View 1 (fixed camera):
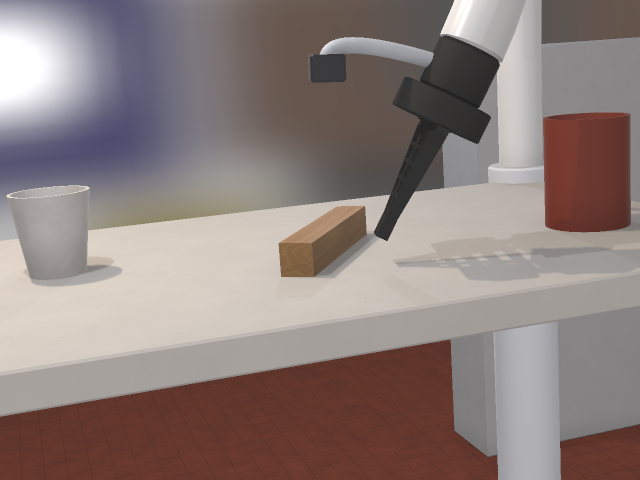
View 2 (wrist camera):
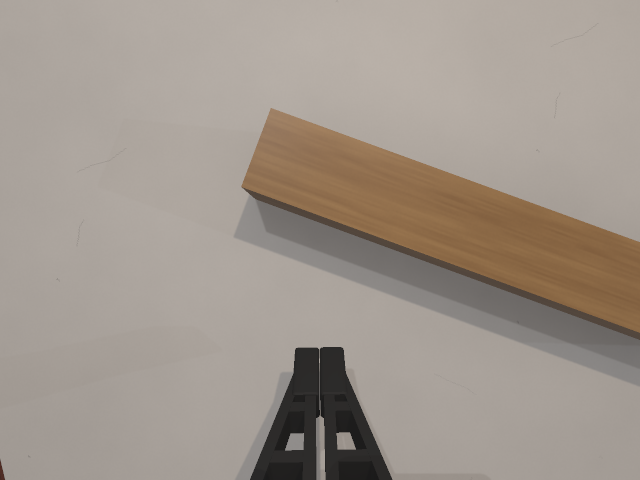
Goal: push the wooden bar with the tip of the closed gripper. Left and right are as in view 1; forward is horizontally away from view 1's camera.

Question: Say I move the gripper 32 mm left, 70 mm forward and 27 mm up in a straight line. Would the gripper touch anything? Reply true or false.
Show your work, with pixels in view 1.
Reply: Path of the gripper's tip: (380, 236) to (341, 197)
Height above the table: 25 mm to 52 mm
Nothing is in the way.
Answer: false
